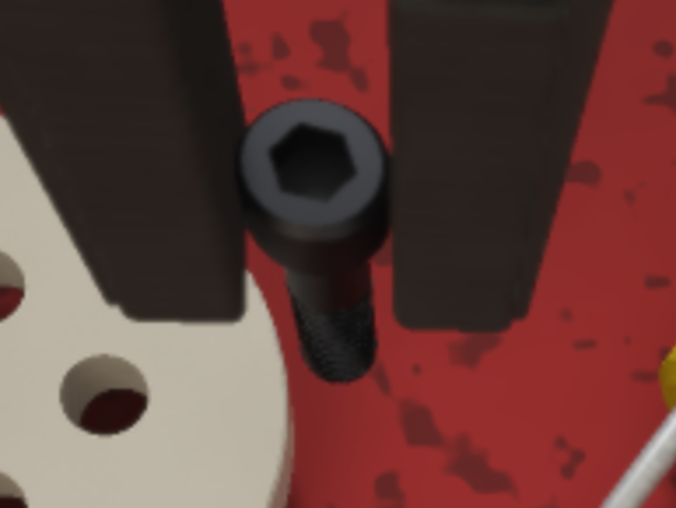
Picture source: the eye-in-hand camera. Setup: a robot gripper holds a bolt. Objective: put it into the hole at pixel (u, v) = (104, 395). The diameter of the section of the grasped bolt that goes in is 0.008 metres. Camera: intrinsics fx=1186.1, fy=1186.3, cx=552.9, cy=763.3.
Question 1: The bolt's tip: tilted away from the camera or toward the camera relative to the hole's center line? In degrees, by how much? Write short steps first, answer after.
If it were straight, the bolt would be seen about 28° from end-on
It's seen about 28° from end-on
Its upper end leans 28 - 28 = 0°
Final answer: 0 degrees
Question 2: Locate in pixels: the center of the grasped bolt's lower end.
(339, 350)
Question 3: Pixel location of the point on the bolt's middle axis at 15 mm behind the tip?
(327, 268)
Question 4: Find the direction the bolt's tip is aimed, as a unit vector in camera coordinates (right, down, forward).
[-0.11, 0.15, 0.98]
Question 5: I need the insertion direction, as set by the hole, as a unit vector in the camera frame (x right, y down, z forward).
[-0.12, 0.15, 0.98]
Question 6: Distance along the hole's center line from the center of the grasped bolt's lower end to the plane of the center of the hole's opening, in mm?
6.4 mm
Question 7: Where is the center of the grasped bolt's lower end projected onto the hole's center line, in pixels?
(88, 365)
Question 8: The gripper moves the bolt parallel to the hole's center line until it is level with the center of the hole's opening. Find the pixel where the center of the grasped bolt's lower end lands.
(342, 379)
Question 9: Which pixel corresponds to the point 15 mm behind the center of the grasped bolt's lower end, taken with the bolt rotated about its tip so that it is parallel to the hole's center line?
(330, 268)
